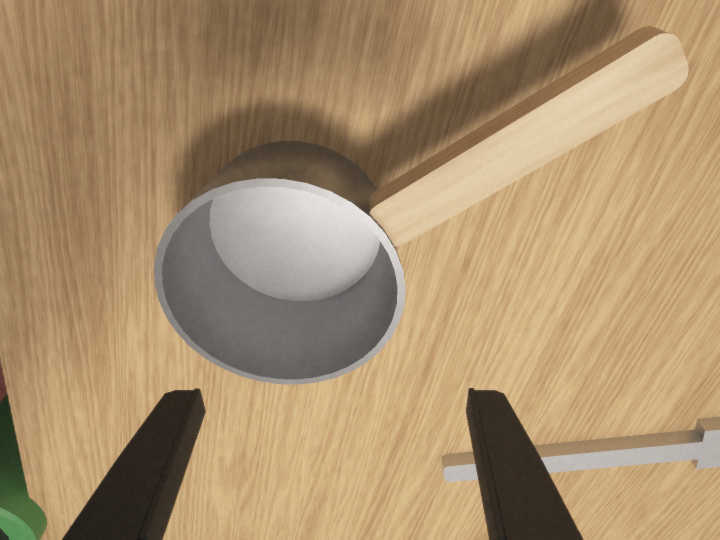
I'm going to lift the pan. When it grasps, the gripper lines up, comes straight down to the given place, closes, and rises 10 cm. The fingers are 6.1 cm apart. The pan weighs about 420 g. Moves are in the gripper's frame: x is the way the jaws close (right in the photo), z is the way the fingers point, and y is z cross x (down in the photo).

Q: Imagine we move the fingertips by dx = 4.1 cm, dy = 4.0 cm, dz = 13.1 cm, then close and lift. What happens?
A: It's held firmly, and lifts cleanly.
